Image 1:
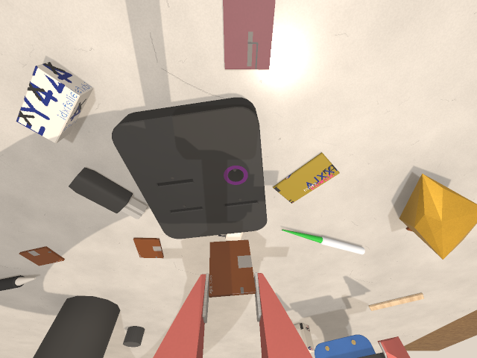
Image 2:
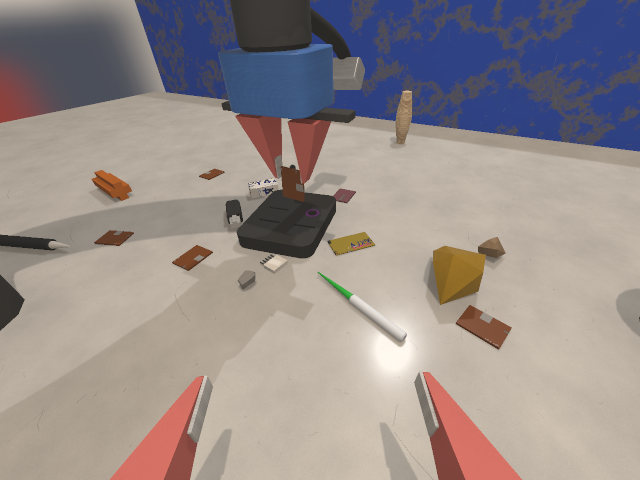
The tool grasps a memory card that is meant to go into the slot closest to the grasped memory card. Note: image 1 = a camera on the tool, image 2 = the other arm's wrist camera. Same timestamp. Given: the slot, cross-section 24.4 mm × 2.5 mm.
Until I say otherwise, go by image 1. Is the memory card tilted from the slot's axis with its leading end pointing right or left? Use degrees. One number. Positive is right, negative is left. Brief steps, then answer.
Leading end at (229,241)
30 mm back along its center line: (232,290)
If it were straight, that would be at (228,291)
The difference has a component of 3.4 px right
At about 1.94 px/mm, that's 3.4 / 1.94 = 1.8 mm
Its rear end leans asin(1.8 / 30) = 3° that way, so its leading end points left
So: -3
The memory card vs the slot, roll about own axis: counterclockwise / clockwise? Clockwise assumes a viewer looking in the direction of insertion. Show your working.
Across its leading end, its midline runs from (210,242) to (248,240)
Matched to the slot, that would run from (210,244) to (248,238)
So it's rolled about 9° clockwise
So: Clockwise
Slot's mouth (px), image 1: (241,203)
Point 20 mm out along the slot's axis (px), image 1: (242,225)
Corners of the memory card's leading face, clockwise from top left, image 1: (209,241), (248,239), (248,241), (210,243)
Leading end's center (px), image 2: (293,198)
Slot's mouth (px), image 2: (304,225)
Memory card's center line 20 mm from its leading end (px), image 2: (292,180)
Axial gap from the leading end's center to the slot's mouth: 31.7 mm
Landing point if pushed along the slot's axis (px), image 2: (296,224)
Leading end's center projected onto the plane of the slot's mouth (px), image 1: (229,205)
